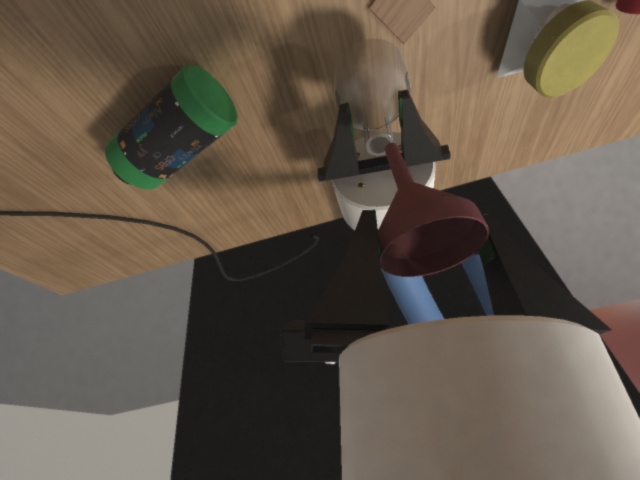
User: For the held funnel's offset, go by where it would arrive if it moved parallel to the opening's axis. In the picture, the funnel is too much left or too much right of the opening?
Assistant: Too much right
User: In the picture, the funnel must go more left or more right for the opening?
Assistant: More left
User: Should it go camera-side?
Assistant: No.
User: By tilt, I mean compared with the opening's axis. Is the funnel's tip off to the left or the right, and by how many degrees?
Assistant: The left, 8°
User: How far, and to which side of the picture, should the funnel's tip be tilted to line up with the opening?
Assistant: 8° to the right
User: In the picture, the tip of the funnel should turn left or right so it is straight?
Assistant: right
